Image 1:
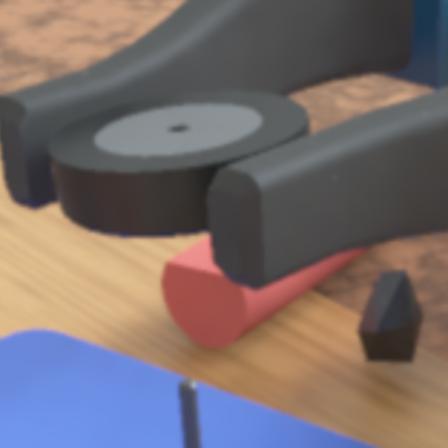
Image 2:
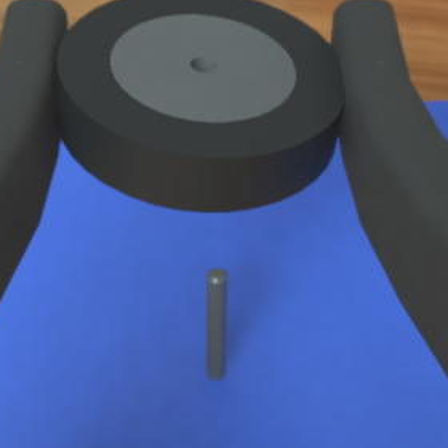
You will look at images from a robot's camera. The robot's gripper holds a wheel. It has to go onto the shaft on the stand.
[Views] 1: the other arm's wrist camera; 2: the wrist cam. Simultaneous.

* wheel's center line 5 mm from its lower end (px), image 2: (200, 90)
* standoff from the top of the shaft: 29.0 mm
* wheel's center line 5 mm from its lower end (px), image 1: (183, 158)
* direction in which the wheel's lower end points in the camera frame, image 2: [-0.10, 0.81, 0.57]
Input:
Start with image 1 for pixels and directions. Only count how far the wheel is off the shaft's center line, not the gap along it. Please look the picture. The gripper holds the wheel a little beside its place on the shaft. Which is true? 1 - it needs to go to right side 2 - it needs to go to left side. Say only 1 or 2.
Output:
2
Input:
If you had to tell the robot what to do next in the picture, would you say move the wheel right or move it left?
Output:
I'd say move it left.
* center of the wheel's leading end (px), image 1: (189, 195)
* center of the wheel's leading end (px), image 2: (196, 121)
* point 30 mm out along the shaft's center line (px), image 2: (219, 112)
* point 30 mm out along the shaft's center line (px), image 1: (170, 184)
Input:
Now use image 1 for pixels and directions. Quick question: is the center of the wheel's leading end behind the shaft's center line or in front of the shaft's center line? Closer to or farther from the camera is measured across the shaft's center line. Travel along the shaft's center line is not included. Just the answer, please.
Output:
in front
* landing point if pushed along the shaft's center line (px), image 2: (196, 276)
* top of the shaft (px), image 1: (187, 381)
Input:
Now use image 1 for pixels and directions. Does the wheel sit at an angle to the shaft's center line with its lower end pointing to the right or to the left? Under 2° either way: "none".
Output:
right
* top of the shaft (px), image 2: (217, 273)
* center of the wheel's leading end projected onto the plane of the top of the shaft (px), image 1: (204, 385)
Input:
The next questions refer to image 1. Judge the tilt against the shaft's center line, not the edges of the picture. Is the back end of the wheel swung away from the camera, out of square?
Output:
Yes
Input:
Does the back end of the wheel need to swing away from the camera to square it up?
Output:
No
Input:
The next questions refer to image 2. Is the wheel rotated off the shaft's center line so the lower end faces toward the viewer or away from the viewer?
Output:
toward
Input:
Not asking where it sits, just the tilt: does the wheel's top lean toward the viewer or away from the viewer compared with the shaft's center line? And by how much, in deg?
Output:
2° away
